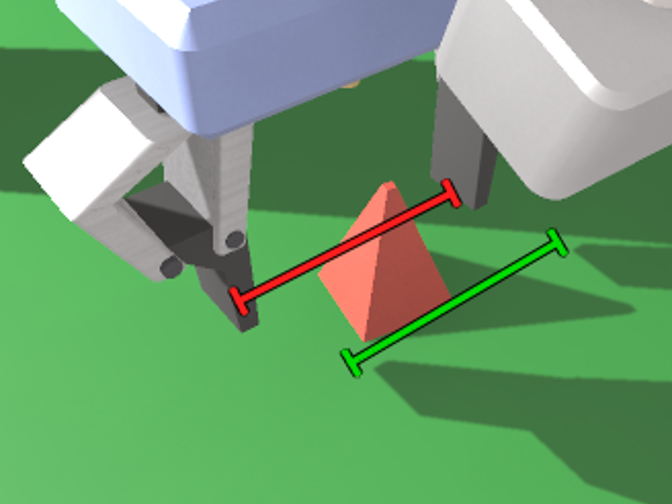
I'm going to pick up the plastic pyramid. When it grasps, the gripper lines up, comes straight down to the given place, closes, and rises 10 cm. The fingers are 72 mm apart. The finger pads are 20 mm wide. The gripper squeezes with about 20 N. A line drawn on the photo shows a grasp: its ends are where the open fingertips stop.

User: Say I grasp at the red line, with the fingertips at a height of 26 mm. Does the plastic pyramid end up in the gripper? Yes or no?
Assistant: Yes
